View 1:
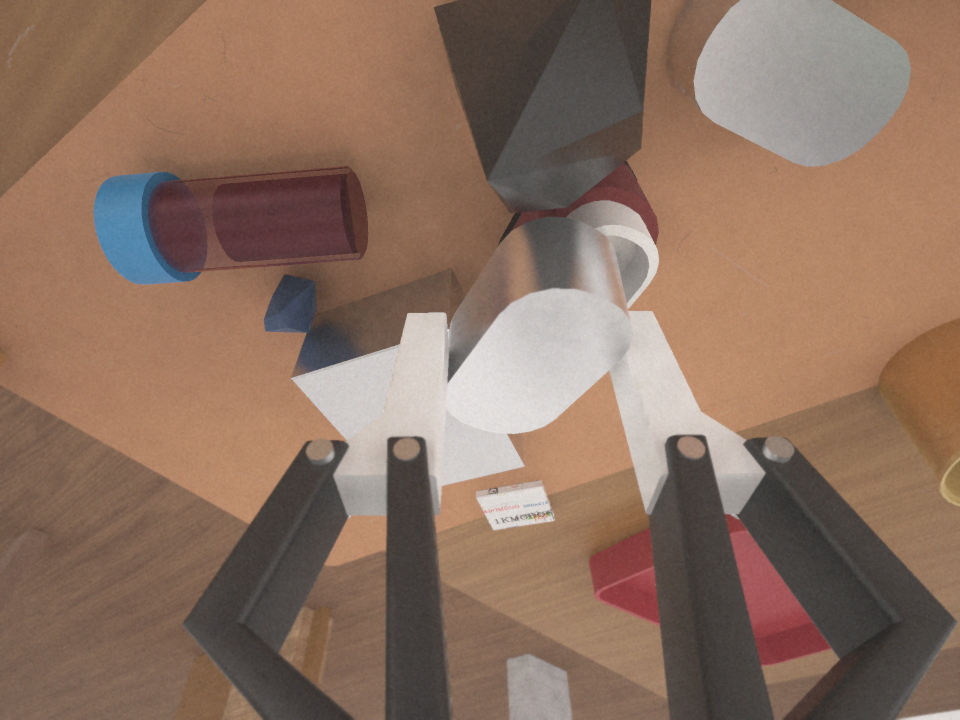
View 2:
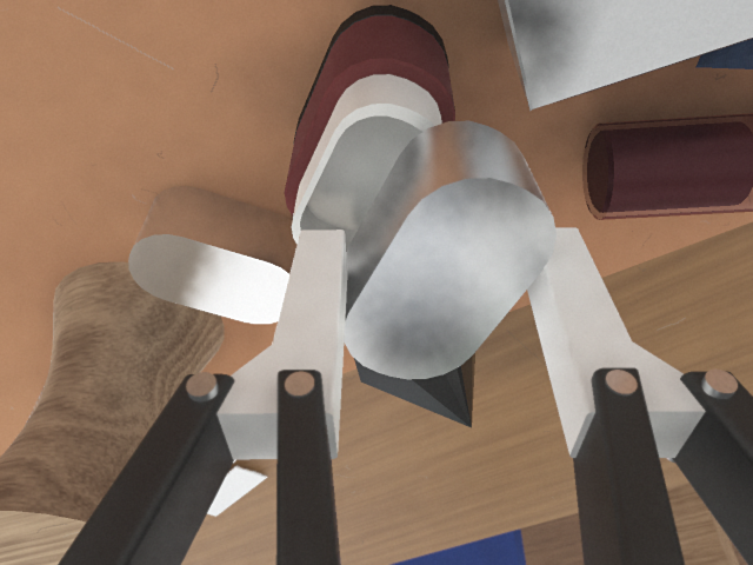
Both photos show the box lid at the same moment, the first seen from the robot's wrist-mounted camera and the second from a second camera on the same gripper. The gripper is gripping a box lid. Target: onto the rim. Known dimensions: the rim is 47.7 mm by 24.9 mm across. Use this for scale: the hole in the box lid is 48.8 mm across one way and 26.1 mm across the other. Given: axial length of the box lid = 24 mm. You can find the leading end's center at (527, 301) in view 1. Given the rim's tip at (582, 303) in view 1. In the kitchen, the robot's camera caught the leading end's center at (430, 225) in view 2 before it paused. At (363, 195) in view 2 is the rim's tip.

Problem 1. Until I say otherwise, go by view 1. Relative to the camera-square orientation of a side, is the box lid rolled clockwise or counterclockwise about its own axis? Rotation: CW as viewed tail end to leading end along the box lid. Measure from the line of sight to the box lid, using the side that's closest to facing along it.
Clockwise
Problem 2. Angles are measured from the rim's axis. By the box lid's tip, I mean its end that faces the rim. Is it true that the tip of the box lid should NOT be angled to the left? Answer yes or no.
no
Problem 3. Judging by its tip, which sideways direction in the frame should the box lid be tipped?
Left
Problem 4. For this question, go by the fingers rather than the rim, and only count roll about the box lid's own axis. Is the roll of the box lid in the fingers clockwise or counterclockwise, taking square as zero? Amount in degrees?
27° clockwise
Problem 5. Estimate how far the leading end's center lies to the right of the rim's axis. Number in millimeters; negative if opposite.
-13.7
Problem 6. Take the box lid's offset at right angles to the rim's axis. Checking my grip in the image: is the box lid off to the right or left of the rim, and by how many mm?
Left, 13.7 mm
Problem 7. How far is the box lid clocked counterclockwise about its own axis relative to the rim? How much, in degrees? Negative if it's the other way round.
-1
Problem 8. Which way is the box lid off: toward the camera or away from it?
Toward the camera, 8.3 mm.
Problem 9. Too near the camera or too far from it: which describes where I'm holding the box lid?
Too near the camera.
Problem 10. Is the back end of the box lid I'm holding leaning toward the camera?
No.
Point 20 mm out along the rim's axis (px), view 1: (595, 353)
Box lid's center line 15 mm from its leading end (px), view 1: (529, 344)
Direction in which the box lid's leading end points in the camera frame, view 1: [0.04, -0.76, 0.65]
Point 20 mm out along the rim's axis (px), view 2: (361, 255)
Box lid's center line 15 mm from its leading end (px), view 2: (438, 265)
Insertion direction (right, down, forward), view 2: [0.01, -0.71, 0.70]
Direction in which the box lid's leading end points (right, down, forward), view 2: [-0.03, -0.63, 0.78]
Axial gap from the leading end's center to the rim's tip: 5.1 mm
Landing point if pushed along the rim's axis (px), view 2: (429, 211)
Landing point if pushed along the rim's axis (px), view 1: (526, 289)
